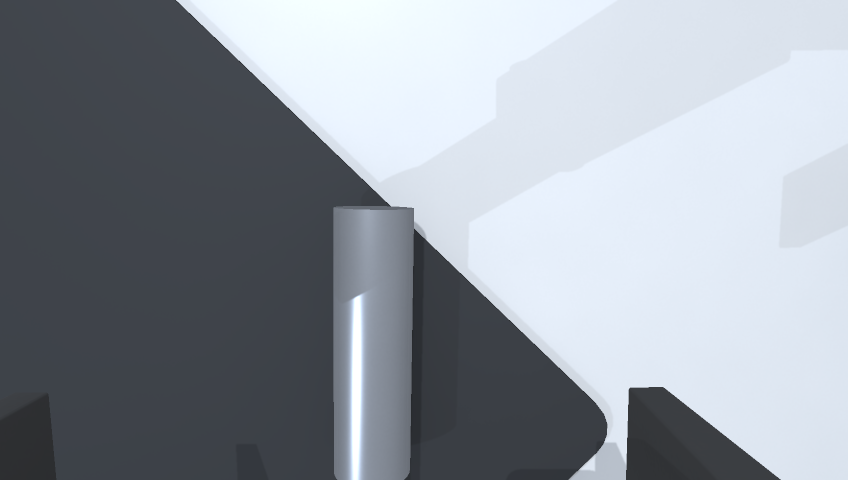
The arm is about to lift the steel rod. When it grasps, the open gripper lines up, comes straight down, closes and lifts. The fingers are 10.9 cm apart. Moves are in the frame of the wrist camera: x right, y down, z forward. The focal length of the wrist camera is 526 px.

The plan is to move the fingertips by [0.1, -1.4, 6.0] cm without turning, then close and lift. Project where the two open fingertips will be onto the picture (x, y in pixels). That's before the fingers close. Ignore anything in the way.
[195, 322] and [552, 319]

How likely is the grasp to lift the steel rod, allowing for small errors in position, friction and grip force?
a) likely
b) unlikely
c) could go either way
a
